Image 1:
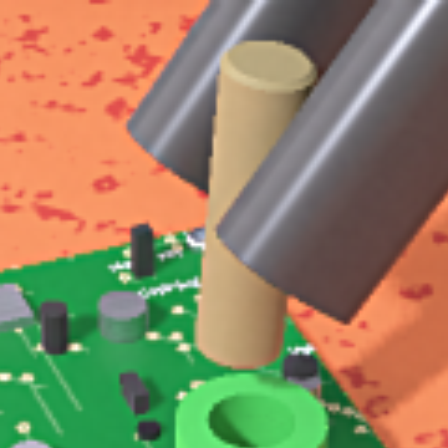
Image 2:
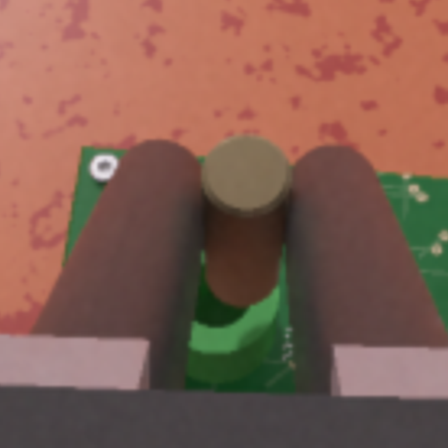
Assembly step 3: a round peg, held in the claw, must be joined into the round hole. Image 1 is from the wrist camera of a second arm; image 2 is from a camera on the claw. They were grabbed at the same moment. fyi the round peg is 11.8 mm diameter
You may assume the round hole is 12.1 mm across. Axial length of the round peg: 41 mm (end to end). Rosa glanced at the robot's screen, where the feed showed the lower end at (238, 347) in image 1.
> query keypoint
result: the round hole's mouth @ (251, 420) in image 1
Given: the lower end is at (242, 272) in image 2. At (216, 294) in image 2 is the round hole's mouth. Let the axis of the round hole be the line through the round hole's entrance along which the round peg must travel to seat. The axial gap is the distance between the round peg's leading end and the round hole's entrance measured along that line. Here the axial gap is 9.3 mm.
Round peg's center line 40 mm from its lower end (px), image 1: (268, 69)
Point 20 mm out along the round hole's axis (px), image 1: (254, 297)
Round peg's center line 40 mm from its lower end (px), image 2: (246, 175)
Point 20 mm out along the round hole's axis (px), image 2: (215, 243)
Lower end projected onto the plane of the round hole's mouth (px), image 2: (241, 295)
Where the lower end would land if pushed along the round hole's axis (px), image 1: (237, 402)

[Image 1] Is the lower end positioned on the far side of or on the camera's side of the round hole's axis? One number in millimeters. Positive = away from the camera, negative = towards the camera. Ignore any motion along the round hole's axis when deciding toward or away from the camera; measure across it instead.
4

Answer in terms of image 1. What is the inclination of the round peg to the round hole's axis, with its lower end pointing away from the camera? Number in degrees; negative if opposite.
-2.7

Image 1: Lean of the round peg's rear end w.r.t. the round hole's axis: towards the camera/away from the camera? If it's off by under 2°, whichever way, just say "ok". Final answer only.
Away

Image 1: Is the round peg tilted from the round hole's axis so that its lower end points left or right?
Left
